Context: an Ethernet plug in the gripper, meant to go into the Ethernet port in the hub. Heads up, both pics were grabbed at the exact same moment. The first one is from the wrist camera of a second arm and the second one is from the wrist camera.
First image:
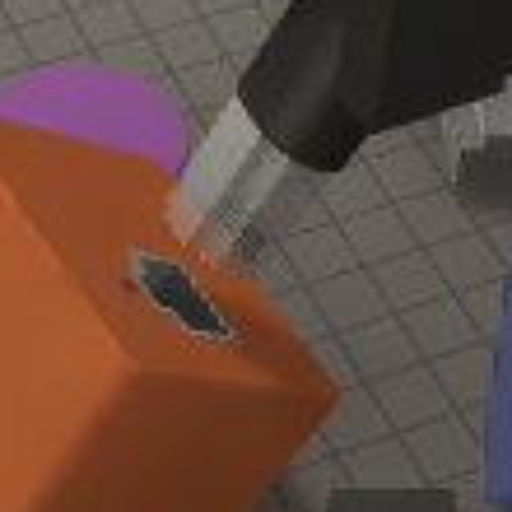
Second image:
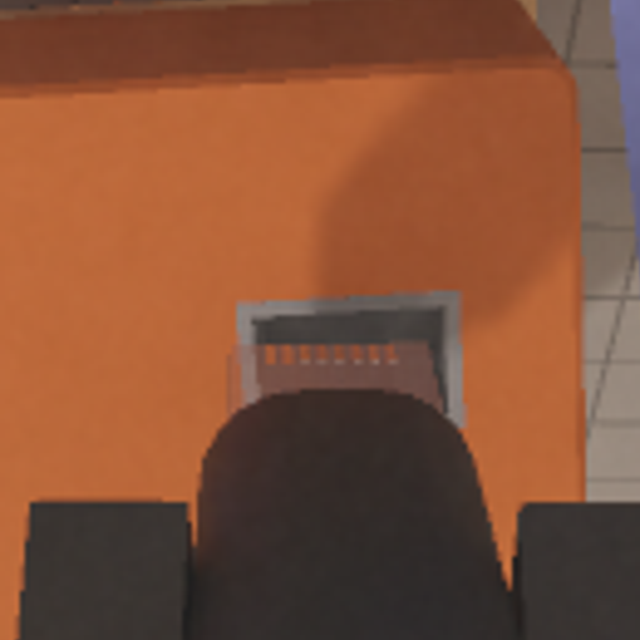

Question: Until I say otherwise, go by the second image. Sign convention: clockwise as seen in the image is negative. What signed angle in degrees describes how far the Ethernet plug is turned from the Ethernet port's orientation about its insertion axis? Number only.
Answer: -4

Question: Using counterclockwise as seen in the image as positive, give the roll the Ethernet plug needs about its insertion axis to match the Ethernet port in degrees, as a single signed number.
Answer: 4

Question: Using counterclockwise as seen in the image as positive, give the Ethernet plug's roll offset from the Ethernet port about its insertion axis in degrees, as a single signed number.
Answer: -4

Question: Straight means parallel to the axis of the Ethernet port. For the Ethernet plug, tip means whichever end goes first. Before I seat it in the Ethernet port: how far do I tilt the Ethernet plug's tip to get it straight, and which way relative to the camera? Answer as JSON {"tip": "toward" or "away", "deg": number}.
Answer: {"tip": "away", "deg": 3}

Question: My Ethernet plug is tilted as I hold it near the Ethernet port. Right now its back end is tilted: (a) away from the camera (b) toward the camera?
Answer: a

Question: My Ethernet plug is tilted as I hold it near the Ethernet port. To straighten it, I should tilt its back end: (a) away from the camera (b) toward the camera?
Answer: b

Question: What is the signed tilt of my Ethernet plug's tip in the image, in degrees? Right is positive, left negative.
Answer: -2°

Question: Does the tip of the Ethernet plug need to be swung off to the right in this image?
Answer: Yes.

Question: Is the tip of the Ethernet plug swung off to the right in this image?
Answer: No.

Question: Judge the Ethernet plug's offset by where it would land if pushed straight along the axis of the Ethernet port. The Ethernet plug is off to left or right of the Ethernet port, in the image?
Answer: Left
